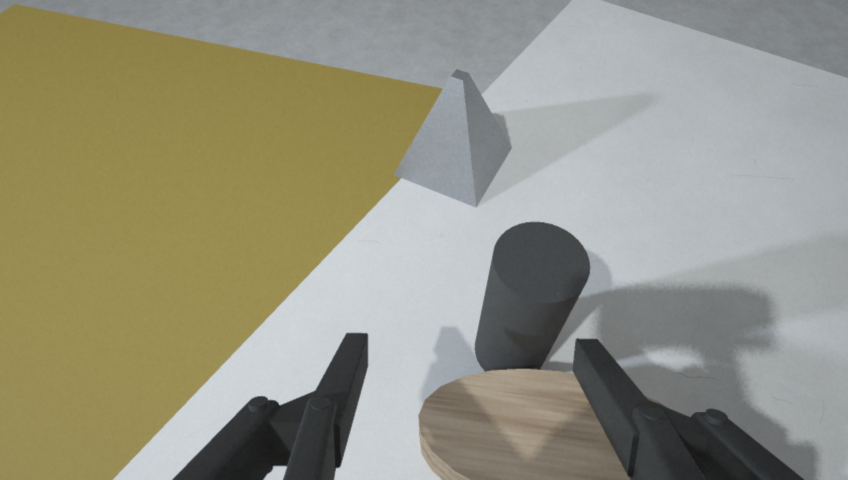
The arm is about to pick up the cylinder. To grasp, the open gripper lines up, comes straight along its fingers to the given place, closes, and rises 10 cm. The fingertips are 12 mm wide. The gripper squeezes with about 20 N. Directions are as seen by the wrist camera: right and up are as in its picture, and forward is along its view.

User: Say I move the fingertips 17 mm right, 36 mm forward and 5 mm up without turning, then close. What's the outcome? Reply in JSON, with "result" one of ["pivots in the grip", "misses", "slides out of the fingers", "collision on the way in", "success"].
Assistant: {"result": "success"}
